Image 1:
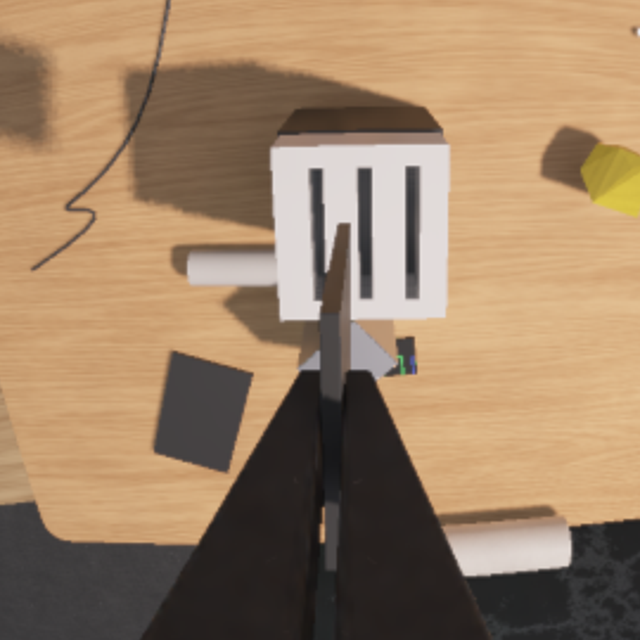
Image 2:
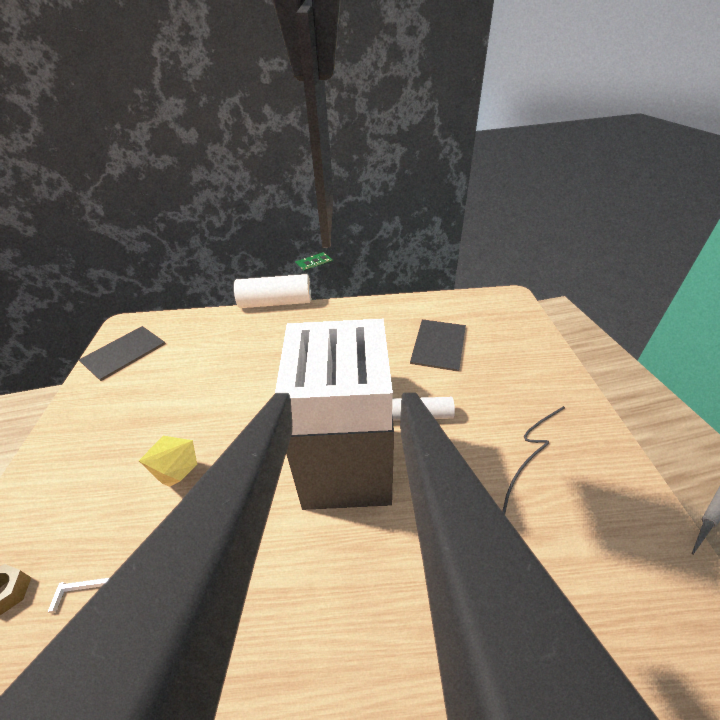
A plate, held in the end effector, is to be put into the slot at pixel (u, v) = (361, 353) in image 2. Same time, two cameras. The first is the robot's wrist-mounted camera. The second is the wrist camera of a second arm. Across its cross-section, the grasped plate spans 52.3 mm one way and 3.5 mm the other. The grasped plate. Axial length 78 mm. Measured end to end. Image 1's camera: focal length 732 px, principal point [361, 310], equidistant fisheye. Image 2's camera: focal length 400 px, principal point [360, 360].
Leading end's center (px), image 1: [344, 316]
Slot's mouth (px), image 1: [317, 236]
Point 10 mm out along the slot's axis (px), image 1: [316, 243]
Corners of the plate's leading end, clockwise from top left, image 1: [337, 222], [350, 222], [351, 402], [339, 402]
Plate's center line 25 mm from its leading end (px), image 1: [341, 348]
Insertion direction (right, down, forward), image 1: [0.00, -0.37, 0.93]
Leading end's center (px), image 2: [328, 219]
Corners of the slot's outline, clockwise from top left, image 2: [355, 327], [364, 326], [367, 383], [357, 384]
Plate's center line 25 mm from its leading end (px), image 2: [323, 165]
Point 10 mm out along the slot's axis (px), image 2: [360, 341]
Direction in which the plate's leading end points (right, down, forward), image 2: [0.03, 0.69, 0.73]
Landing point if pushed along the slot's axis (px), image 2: [341, 357]
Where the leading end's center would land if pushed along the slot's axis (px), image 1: [349, 229]
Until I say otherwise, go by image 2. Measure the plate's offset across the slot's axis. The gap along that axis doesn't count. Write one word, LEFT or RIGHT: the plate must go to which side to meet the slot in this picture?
RIGHT
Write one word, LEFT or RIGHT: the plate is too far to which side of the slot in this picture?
LEFT
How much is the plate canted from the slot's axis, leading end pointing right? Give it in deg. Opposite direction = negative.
0
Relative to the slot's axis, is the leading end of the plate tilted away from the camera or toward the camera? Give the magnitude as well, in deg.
4° away
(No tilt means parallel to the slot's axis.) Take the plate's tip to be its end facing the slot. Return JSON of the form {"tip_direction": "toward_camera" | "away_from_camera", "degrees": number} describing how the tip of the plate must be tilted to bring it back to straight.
{"tip_direction": "toward_camera", "degrees": 4}
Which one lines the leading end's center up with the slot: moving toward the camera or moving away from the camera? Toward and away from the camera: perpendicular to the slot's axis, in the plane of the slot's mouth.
Away
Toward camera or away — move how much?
2.3 mm away from the camera.
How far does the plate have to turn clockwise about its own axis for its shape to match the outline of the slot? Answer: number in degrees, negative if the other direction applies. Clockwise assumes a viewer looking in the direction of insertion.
-1
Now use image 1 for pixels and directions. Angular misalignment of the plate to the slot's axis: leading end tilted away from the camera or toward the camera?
Away
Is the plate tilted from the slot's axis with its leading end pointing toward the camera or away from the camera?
Away
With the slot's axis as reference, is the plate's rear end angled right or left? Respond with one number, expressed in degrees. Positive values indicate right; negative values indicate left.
-1
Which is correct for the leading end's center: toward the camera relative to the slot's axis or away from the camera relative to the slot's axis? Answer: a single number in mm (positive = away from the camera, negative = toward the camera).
-4.6
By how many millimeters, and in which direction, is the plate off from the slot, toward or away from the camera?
4.6 mm toward the camera
